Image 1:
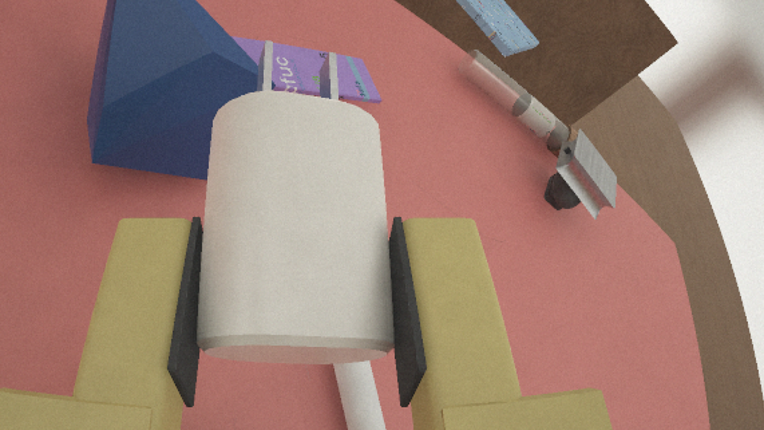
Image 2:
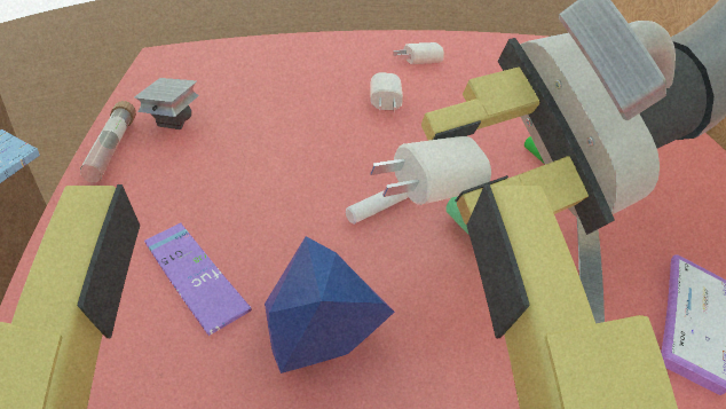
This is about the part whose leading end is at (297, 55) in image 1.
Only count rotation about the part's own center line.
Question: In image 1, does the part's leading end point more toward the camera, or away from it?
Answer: Away
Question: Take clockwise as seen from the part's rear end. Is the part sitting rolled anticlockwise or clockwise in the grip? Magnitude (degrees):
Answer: Clockwise, 15 degrees
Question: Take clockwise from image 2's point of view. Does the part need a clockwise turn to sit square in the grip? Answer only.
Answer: Yes
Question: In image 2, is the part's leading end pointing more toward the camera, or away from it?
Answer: Toward
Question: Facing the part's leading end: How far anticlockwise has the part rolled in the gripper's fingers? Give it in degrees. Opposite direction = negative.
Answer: 15
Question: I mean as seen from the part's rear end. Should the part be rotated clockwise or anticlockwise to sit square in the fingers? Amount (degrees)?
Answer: Anticlockwise, 15 degrees
